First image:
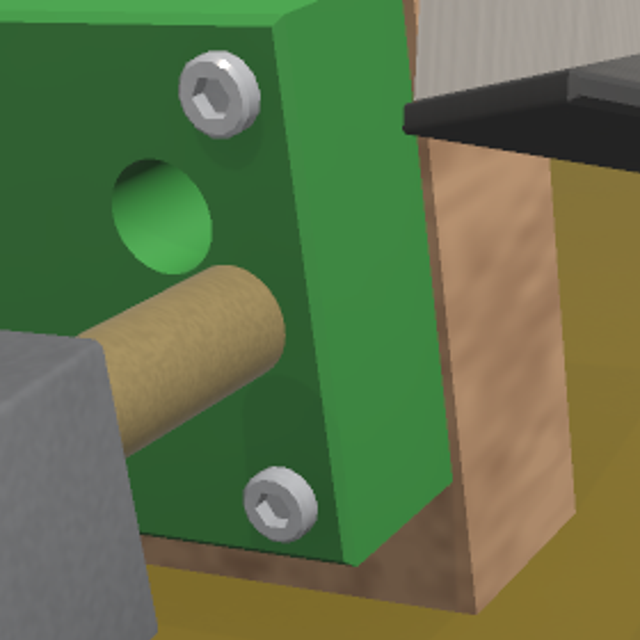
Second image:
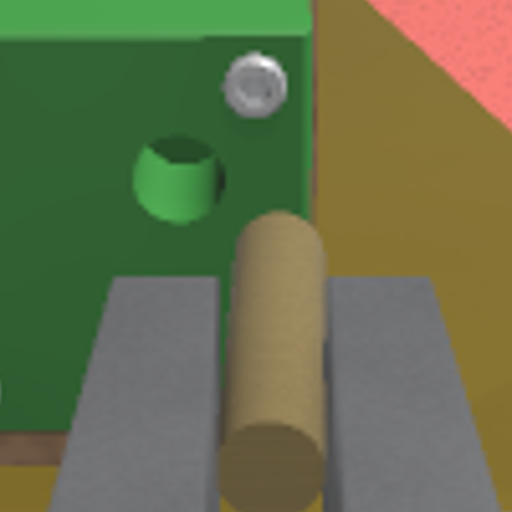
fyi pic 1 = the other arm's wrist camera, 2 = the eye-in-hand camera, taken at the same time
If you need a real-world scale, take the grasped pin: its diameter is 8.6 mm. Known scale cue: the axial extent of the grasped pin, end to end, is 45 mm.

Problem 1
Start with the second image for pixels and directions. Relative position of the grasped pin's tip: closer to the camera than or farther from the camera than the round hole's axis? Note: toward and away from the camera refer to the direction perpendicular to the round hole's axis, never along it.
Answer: Farther
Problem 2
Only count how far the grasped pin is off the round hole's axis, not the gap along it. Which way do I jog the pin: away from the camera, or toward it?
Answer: toward
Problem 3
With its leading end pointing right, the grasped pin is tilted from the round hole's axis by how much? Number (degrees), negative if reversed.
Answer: 1
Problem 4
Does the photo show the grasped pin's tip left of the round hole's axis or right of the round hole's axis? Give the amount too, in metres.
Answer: Right, 0.0101 m
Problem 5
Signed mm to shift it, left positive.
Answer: 10.1 mm
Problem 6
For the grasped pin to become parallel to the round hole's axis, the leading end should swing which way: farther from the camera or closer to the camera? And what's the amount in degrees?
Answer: Closer, 1°
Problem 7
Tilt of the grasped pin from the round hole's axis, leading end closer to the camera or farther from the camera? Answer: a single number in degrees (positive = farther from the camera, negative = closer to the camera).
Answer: 1
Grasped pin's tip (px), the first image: [235, 321]
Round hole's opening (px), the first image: [161, 217]
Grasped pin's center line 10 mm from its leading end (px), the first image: [153, 367]
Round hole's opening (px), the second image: [178, 179]
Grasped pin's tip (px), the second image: [279, 254]
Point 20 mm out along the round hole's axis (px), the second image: [170, 257]
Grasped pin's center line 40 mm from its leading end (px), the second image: [271, 440]
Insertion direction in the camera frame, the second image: [0.00, -0.46, 0.89]
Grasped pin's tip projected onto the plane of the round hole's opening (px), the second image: [279, 229]
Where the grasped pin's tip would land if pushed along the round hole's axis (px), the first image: [280, 293]
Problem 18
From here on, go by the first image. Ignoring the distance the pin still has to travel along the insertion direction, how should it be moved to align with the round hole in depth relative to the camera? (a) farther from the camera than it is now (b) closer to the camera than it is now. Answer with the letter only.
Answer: a
